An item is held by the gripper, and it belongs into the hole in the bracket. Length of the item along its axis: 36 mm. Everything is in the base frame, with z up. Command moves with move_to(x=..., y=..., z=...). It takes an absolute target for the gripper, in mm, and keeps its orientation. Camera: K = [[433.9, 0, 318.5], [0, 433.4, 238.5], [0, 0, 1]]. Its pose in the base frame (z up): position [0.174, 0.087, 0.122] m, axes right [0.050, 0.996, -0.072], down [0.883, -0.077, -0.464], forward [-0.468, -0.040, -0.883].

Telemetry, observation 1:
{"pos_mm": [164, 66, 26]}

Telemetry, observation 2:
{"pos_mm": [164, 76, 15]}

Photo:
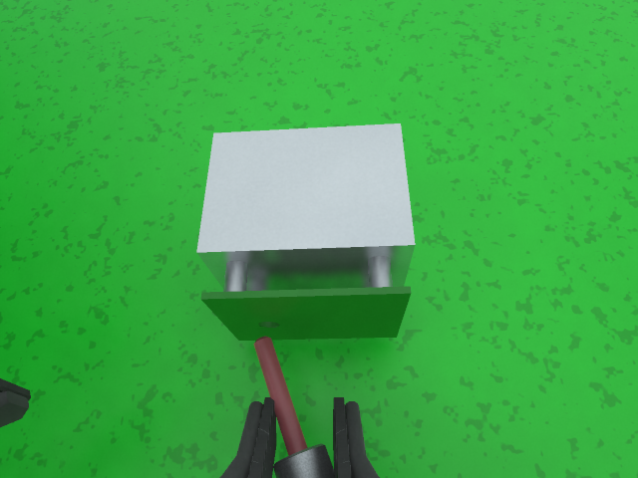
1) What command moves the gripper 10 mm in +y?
move_to(x=164, y=86, z=15)

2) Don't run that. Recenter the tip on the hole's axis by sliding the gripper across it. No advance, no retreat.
move_to(x=164, y=78, z=15)
